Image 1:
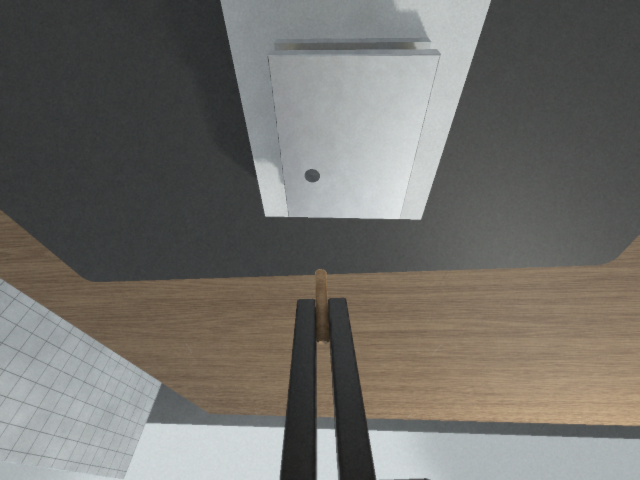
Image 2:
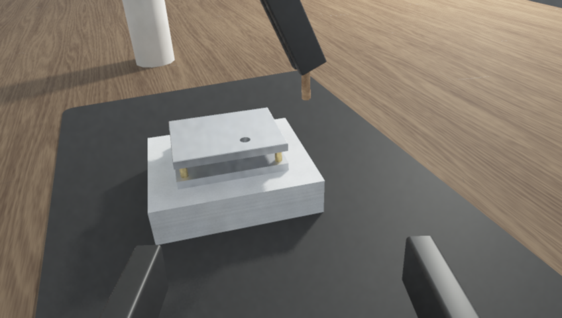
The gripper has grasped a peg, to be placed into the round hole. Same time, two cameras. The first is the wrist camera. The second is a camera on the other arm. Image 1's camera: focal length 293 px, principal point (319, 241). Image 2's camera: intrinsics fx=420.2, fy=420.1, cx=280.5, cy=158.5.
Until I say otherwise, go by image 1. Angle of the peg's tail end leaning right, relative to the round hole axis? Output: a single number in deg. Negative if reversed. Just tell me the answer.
+4

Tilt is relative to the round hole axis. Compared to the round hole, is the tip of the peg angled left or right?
Left.

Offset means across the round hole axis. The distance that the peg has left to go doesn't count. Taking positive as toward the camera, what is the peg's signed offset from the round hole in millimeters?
-43 mm

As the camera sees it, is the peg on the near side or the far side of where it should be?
the far side

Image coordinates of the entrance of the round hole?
(312, 175)

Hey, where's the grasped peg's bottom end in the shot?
(320, 271)

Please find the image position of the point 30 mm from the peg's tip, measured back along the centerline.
(322, 325)

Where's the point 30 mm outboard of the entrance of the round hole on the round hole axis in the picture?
(307, 220)

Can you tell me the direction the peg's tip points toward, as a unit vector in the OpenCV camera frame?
[-0.02, -0.74, 0.68]

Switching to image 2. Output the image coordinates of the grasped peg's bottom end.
(306, 99)

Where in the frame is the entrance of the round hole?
(245, 139)

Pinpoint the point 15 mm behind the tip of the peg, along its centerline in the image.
(305, 77)

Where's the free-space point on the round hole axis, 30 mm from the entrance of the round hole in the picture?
(241, 98)

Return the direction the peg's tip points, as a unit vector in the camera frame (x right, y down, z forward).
[0.04, 0.88, 0.47]

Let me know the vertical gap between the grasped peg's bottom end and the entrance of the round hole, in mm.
21 mm

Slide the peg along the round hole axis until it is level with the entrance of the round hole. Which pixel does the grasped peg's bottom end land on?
(306, 127)

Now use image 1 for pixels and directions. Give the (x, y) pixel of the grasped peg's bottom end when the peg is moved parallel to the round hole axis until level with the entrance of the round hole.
(322, 241)

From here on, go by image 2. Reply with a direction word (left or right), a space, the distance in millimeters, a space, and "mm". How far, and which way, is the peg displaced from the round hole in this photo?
right 42 mm
